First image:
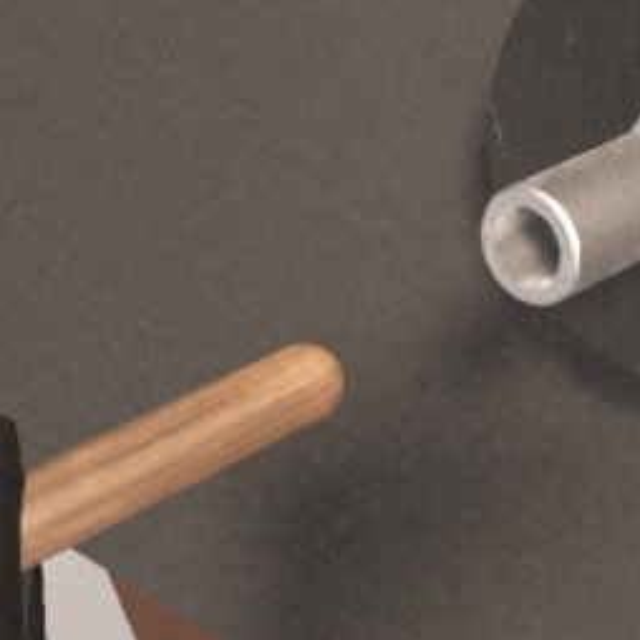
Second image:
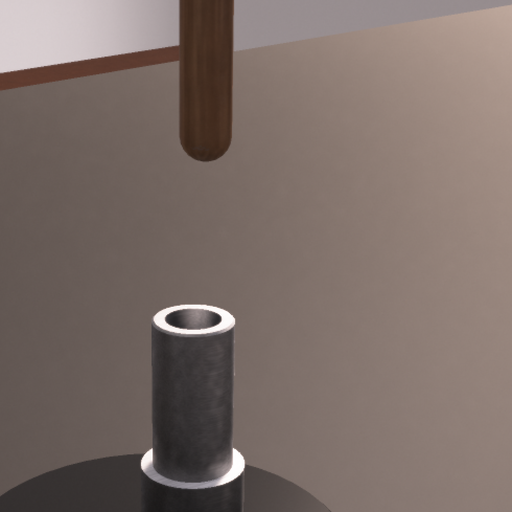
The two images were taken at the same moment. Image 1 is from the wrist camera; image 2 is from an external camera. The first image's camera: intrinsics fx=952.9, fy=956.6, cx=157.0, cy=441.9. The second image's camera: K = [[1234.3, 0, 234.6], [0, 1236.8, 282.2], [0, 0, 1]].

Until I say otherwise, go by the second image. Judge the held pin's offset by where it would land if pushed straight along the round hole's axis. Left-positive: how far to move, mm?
2 mm
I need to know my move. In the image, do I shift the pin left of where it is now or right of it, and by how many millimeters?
Left of it, 2 mm
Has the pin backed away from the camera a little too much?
No
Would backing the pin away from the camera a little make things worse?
No
